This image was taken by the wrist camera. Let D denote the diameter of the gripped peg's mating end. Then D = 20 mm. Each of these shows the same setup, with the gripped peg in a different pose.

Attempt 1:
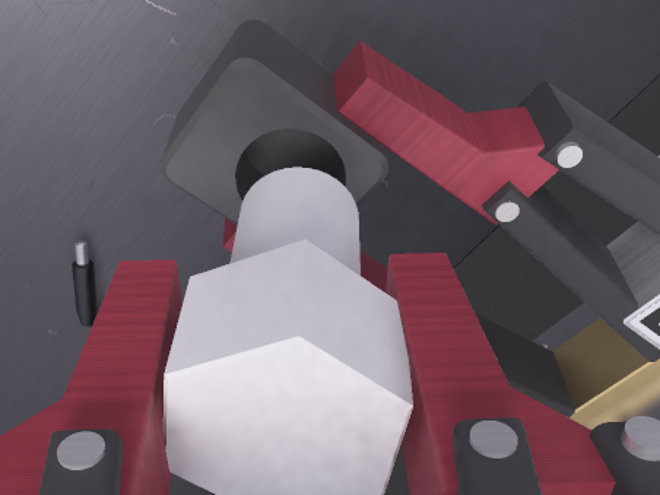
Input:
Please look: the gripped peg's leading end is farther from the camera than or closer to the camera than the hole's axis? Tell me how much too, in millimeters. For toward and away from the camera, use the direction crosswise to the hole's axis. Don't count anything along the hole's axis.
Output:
Closer, 1 mm
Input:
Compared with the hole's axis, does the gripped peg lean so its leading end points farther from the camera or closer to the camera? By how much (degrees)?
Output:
Farther, 1°
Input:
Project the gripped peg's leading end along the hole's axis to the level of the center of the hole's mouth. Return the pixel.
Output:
(301, 175)

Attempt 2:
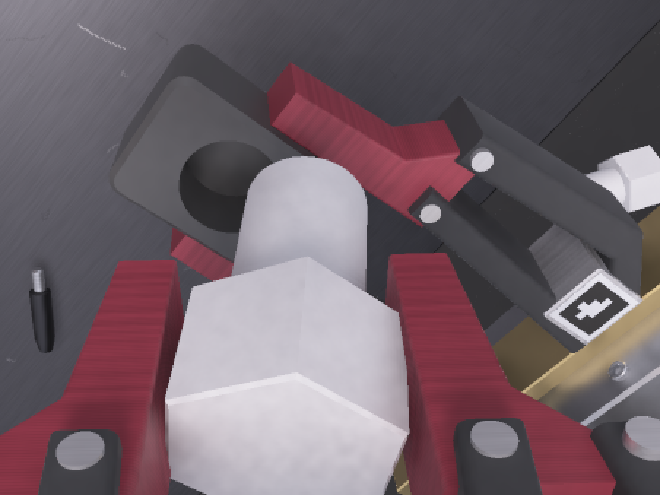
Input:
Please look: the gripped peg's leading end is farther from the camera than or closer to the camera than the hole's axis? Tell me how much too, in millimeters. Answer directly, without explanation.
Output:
Closer, 10 mm
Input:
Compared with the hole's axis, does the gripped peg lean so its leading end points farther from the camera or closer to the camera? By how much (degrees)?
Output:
Closer, 9°
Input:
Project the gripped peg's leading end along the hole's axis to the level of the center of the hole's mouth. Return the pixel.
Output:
(302, 140)

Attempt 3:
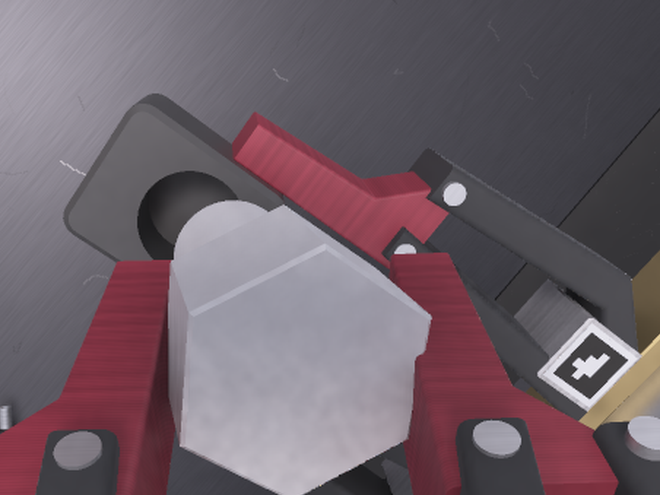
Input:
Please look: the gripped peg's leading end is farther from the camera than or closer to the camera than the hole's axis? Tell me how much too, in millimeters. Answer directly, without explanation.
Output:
0 mm
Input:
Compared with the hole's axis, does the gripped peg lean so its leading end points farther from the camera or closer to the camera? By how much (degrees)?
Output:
Farther, 3°
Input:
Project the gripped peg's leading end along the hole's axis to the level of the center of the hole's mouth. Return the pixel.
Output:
(232, 233)
